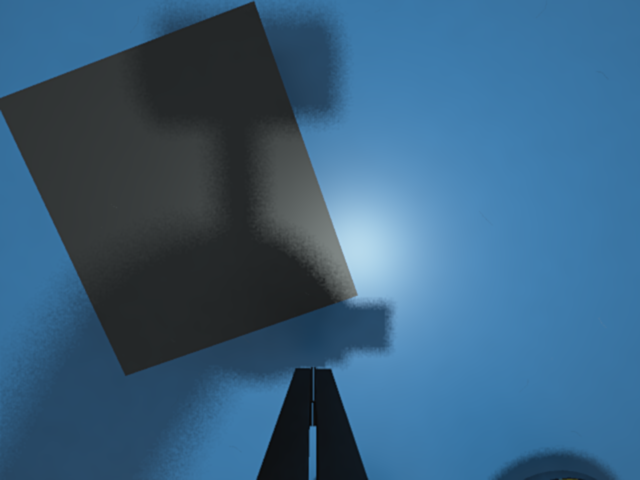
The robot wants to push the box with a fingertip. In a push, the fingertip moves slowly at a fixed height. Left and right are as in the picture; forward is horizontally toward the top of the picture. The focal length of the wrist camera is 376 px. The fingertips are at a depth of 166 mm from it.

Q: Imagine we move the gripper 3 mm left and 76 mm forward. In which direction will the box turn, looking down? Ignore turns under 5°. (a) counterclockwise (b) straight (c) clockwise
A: a

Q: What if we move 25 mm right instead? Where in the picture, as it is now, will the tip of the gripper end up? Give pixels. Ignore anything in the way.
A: (369, 377)

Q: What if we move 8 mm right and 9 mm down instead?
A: (331, 367)
